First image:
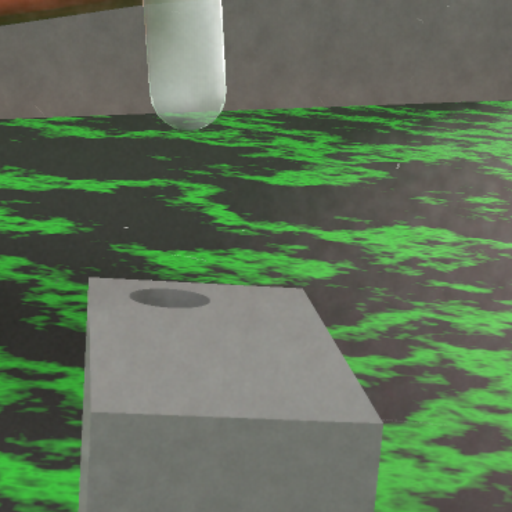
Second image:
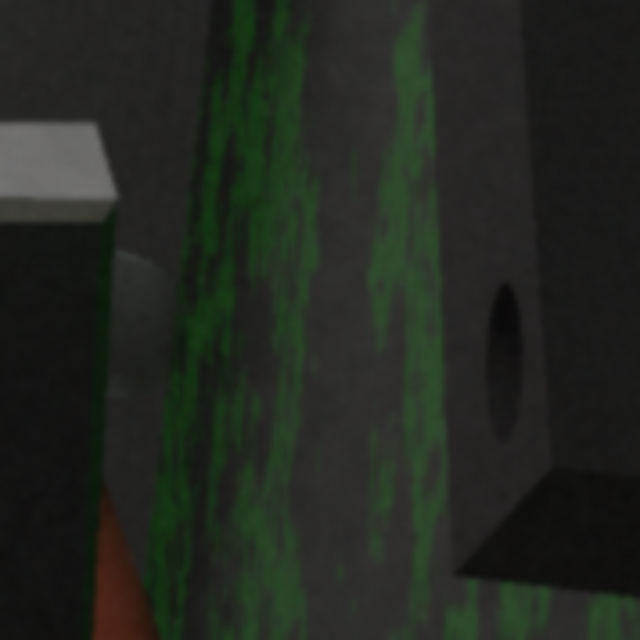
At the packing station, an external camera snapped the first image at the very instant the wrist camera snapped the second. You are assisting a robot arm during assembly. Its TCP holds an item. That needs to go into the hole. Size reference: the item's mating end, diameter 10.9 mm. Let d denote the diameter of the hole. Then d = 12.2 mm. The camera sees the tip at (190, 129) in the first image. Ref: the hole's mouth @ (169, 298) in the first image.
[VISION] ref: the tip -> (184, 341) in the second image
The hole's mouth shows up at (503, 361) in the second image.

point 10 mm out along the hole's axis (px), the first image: (173, 231)
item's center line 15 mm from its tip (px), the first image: (183, 23)
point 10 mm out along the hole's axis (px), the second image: (376, 347)
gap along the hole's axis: 25.0 mm
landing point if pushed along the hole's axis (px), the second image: (499, 377)
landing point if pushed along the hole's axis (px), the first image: (179, 297)
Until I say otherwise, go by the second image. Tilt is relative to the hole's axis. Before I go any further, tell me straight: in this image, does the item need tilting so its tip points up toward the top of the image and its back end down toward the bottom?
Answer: Yes
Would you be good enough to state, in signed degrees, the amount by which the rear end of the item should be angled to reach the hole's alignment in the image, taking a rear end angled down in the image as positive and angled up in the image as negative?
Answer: +8°
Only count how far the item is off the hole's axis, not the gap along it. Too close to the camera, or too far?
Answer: Too far.
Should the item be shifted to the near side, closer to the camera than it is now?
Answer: Yes
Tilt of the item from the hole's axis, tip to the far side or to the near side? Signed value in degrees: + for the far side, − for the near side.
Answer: 5
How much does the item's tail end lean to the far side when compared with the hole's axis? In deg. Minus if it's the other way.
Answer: -5
